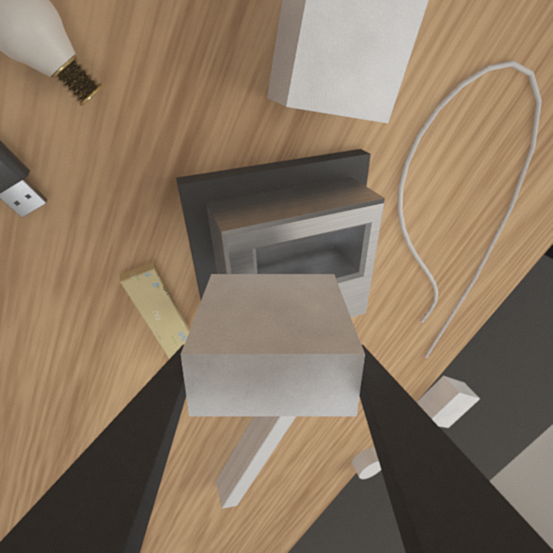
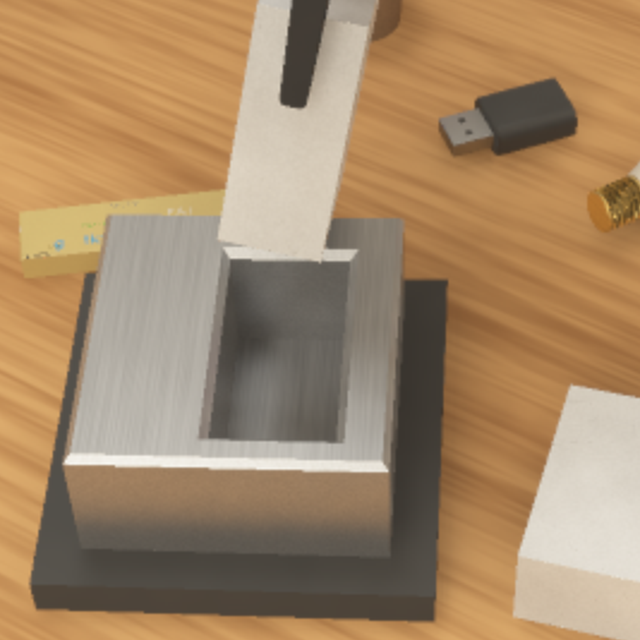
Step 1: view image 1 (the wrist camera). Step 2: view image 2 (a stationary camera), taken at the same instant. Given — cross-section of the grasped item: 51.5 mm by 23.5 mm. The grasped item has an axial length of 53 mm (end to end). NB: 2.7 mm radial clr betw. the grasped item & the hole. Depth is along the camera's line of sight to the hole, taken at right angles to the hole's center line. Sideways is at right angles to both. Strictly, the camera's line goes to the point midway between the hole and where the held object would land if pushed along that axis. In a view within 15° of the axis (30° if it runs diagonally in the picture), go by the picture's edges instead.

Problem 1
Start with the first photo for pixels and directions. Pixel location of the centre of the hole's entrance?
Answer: (314, 264)

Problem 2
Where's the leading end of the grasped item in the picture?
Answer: (272, 298)

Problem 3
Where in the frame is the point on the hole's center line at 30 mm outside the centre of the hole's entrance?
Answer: (345, 300)

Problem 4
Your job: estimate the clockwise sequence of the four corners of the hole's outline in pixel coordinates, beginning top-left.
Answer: (257, 251), (368, 226), (361, 274), (260, 301)

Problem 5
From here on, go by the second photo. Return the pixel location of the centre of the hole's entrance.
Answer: (280, 341)

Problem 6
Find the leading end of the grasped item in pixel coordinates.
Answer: (282, 206)

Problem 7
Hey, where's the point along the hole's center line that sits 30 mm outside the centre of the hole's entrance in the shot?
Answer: (274, 245)

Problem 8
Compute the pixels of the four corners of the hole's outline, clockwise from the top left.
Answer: (229, 253), (349, 254), (335, 436), (207, 433)

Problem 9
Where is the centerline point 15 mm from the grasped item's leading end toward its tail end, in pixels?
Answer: (294, 145)

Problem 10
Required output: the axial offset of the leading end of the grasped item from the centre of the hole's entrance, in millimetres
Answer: 16

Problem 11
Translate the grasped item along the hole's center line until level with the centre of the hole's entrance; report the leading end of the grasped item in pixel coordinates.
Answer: (286, 256)

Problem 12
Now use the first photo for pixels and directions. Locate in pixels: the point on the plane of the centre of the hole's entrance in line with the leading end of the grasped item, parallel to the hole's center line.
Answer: (260, 278)

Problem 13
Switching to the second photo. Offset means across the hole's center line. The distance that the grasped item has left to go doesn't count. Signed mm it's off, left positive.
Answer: -3 mm

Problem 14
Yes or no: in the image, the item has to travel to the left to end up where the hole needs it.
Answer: Yes

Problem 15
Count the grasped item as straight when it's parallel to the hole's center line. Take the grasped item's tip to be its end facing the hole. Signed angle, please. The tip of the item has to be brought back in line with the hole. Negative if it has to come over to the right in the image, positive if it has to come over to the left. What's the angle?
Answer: -14°

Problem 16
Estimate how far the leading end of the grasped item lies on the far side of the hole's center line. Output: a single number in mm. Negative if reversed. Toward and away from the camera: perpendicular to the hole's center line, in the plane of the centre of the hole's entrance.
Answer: 27

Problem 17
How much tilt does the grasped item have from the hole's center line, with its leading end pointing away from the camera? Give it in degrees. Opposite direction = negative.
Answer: -19

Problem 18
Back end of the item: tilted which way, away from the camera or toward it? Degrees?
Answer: Away from the camera, 19°

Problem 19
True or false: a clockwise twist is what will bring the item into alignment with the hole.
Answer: False

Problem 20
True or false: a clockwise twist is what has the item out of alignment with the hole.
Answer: True
